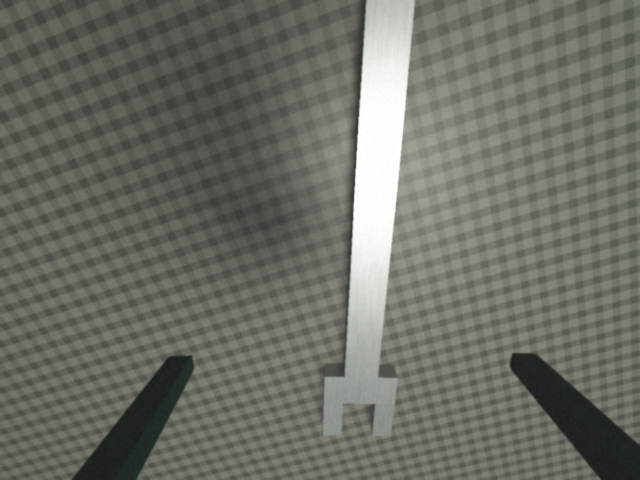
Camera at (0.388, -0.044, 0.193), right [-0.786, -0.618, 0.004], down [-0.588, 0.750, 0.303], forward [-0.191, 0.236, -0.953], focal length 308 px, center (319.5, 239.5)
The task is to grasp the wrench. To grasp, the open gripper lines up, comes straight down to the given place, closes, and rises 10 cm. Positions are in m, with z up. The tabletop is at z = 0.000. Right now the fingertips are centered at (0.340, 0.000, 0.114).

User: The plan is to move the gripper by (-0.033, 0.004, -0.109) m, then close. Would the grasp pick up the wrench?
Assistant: Yes.

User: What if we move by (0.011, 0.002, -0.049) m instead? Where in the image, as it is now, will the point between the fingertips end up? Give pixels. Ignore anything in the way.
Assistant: (318, 278)
